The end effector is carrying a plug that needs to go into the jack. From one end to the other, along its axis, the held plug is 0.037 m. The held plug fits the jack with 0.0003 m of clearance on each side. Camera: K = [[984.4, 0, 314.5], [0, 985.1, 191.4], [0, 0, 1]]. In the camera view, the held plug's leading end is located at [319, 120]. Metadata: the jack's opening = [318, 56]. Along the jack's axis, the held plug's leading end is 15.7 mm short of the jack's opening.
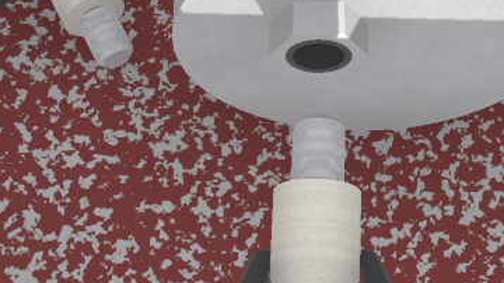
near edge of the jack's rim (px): [318, 43]
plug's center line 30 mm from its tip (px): [314, 279]
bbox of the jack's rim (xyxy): [292, 43, 344, 69]
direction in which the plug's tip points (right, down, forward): [0.03, -0.95, 0.31]
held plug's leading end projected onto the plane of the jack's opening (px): [319, 46]
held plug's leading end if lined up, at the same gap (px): [318, 129]
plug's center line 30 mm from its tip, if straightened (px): [319, 276]
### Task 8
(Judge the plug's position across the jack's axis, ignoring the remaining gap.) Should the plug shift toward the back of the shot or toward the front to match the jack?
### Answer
Toward the back
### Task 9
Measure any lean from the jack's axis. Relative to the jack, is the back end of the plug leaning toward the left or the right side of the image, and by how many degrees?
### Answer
Toward the left side, 2 degrees
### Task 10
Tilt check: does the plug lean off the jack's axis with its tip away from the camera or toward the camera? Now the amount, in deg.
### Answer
toward, 3°
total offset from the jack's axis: 4 mm
